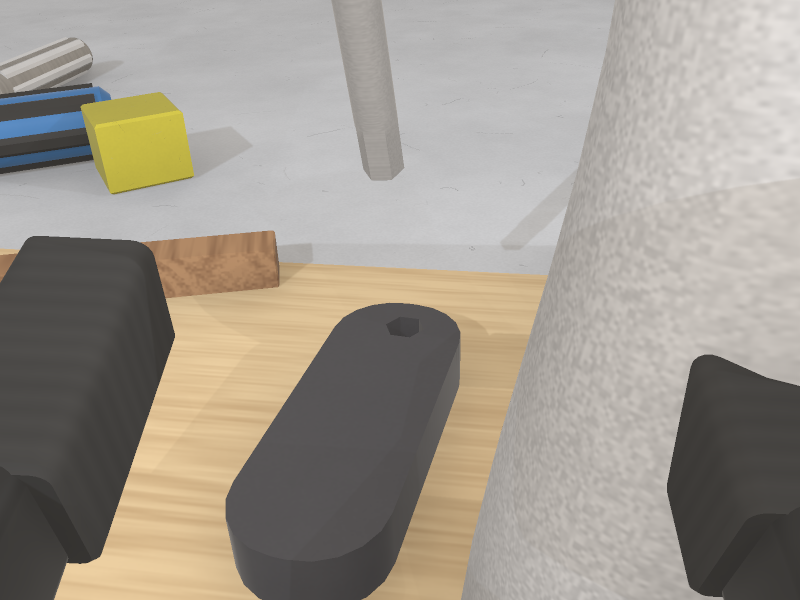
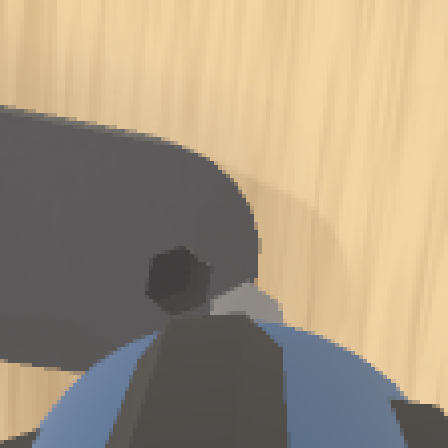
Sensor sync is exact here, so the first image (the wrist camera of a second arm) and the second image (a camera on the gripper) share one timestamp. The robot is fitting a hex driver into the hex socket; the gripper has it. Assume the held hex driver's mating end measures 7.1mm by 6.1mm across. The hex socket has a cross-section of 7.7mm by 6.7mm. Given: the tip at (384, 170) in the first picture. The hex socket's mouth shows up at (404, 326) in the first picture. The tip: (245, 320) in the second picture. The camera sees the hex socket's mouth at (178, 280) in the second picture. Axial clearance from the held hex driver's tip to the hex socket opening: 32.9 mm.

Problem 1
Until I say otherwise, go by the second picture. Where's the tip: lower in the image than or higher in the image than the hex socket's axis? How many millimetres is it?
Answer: Higher, 2.4 mm

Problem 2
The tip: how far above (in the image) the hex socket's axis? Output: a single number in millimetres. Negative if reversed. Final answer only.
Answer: 2.4

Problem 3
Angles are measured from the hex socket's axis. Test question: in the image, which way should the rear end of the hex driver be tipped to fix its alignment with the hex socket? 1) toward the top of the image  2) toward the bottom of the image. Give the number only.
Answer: 2

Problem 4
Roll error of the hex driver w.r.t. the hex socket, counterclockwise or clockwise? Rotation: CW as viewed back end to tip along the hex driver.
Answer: Counterclockwise

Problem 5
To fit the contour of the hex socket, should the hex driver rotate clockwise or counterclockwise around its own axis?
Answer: Clockwise

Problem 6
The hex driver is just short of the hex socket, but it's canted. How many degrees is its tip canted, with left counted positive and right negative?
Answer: -16°
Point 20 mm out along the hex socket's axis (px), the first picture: (401, 234)
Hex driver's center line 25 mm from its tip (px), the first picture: (362, 34)
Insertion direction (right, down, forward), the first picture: [0.03, 0.86, 0.51]
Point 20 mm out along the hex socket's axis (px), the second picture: (227, 317)
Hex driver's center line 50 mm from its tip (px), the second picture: (239, 428)
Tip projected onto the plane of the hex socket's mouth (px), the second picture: (162, 258)
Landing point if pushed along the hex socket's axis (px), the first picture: (391, 331)
